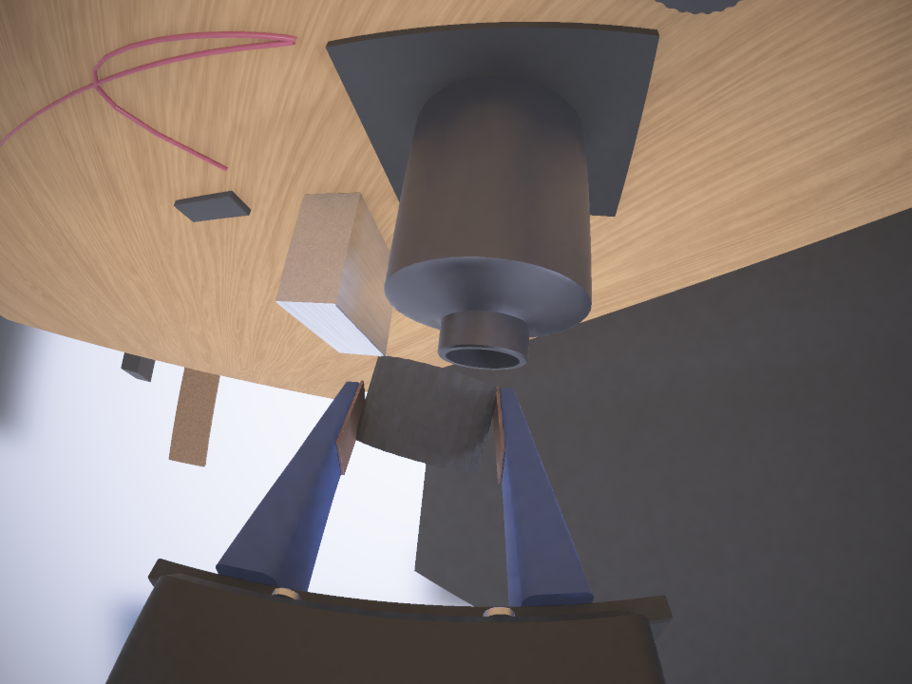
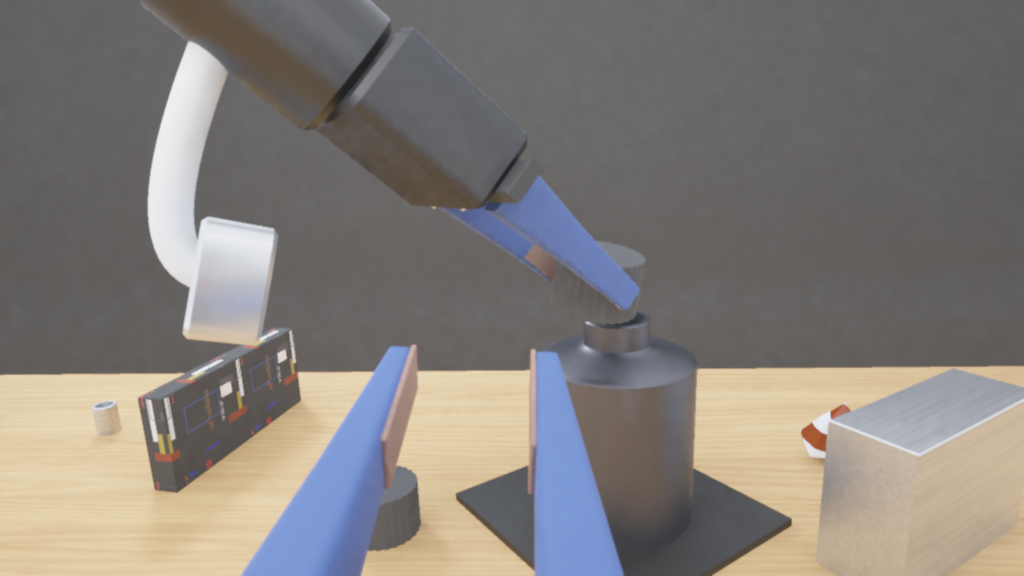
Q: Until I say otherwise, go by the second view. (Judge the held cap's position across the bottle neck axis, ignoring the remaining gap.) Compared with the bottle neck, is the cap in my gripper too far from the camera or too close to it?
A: It's too close to the camera.

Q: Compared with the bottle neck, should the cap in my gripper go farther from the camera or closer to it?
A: It should go farther from the camera.

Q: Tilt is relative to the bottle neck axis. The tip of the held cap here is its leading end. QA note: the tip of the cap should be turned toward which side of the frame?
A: Right

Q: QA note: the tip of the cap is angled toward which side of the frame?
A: Left

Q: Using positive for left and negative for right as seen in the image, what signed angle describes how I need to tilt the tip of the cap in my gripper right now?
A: -9°

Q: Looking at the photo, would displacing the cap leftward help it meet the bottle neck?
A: No

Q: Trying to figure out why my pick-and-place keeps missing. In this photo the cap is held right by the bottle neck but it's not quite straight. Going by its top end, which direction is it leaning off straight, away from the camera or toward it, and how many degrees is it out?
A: Toward the camera, 6°

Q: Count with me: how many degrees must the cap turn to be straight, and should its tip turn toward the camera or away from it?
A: 6 degrees, toward the camera.

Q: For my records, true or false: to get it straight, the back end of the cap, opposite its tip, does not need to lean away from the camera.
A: False
